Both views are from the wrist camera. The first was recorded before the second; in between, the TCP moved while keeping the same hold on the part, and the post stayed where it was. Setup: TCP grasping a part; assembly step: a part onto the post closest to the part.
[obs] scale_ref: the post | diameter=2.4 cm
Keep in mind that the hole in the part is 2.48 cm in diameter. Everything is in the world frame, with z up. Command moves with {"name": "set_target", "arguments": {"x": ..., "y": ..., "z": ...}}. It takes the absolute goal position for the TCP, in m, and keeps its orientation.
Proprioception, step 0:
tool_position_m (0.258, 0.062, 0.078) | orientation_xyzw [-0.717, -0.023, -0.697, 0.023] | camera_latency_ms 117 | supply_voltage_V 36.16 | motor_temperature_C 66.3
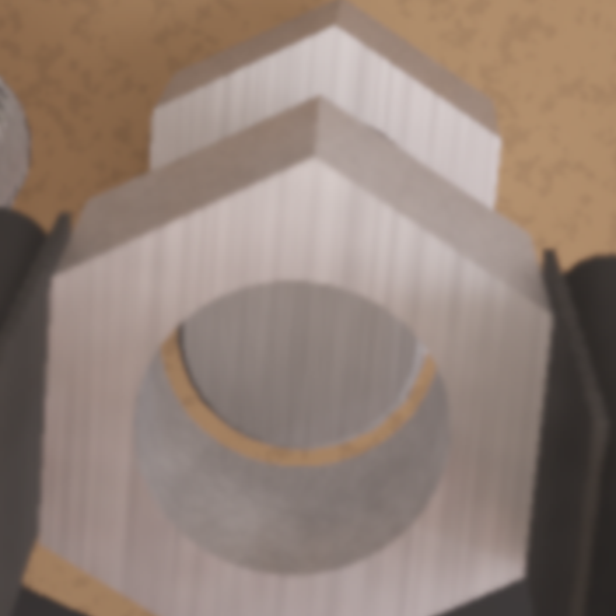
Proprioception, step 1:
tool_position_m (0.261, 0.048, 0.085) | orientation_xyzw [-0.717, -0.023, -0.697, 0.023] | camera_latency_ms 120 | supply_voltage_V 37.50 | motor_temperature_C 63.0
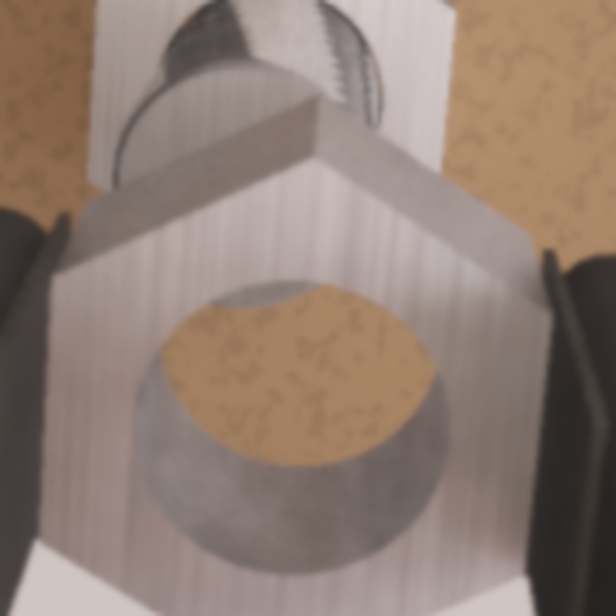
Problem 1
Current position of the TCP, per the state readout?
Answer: (0.261, 0.048, 0.085)
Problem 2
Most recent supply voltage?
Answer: 37.50 V
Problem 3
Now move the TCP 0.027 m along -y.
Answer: {"name": "set_target", "arguments": {"x": 0.261, "y": 0.021, "z": 0.085}}
